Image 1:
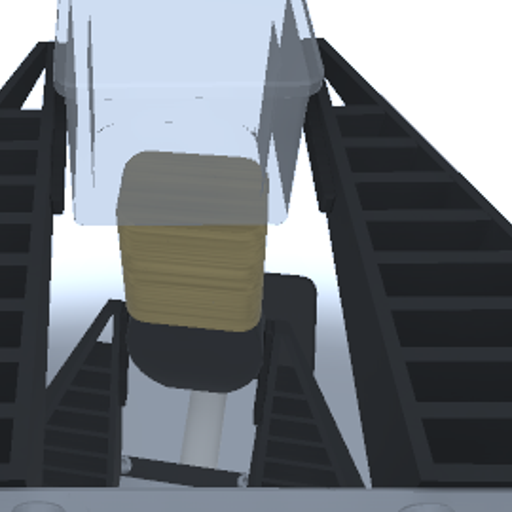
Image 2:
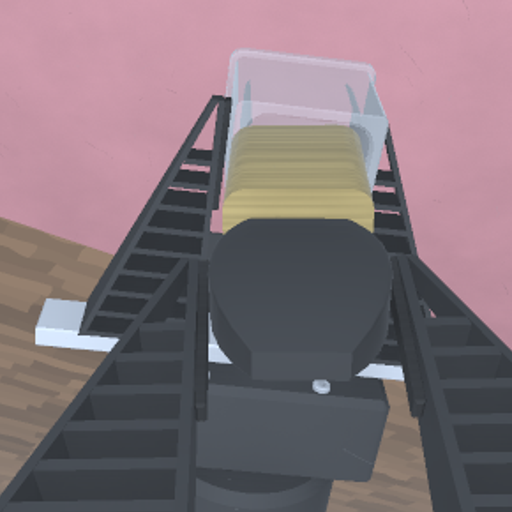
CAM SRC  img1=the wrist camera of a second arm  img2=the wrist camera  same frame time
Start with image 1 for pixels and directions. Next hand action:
Tilt the gripped item's rear end 3.1° to the left, pivoting on its tip. Twist it 8.7° clockwise, as seen from its rear end. Shift the gripped item 3.2 mm to the left and 4.8 mm toward the viewer. Then push it straight in.
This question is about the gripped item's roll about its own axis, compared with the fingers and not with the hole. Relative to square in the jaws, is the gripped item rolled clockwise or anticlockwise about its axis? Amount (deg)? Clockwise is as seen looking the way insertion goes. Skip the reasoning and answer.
Anticlockwise, 0.2°
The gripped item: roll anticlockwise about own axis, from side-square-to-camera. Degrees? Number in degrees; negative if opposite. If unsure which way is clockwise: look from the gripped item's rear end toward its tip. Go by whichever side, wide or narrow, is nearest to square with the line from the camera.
+5.7
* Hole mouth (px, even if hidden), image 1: [176, 166]
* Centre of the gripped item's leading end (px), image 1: [192, 190]
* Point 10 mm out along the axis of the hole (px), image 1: [174, 204]
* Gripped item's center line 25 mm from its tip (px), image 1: [194, 268]
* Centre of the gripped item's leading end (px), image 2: [295, 163]
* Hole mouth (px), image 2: [304, 161]
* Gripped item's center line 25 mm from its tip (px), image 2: [297, 216]
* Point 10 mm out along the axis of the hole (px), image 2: [308, 180]
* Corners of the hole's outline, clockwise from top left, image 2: [249, 114], [374, 129], [356, 204], [238, 191]
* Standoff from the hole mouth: 11.4 mm
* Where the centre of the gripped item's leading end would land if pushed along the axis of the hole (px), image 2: [292, 141]
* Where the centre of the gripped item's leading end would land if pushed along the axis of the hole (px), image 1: [195, 147]
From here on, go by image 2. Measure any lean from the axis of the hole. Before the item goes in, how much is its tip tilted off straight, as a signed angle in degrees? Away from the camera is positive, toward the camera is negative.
+2.2°
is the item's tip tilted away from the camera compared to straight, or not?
yes
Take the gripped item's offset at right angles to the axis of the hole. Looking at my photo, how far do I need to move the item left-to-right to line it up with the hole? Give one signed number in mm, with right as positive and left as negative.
+2.1 mm
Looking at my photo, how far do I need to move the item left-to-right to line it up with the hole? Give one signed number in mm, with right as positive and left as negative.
+2.1 mm
